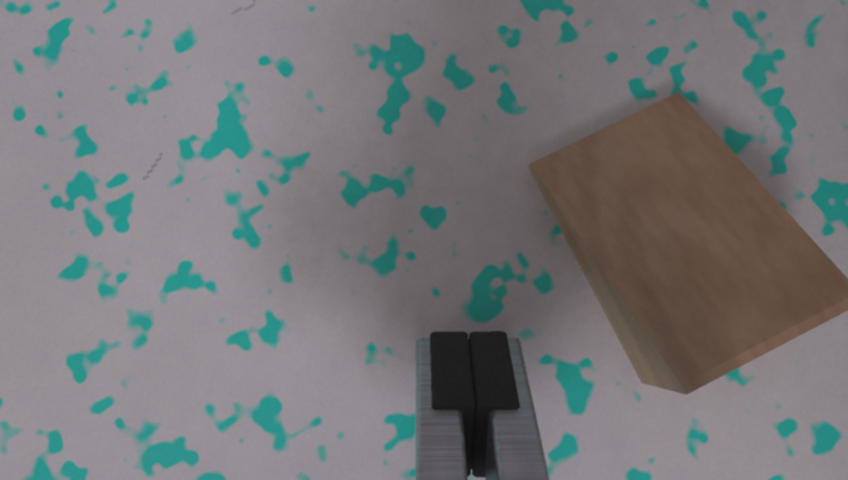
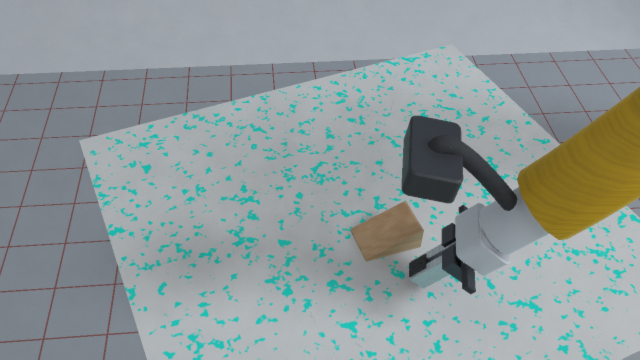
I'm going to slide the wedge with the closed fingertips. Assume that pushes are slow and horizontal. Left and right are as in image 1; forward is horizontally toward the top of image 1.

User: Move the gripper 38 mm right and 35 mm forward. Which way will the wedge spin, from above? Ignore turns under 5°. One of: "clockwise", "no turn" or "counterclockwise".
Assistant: clockwise

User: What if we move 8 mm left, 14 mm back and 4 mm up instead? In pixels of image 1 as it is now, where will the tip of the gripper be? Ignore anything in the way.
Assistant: (427, 439)

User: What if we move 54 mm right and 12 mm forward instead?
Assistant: (722, 308)

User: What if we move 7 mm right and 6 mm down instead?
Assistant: (496, 365)

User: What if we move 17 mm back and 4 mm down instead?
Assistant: (465, 446)
